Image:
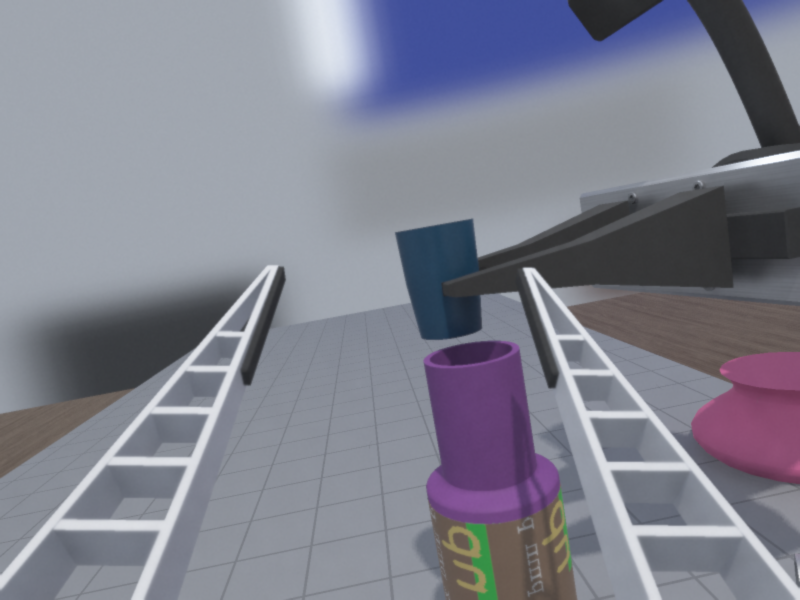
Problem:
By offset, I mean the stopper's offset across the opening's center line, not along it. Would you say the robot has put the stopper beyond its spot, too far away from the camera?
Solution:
Yes
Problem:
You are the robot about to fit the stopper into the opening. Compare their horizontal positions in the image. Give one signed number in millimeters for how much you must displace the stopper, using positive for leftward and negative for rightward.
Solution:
-5.2 mm
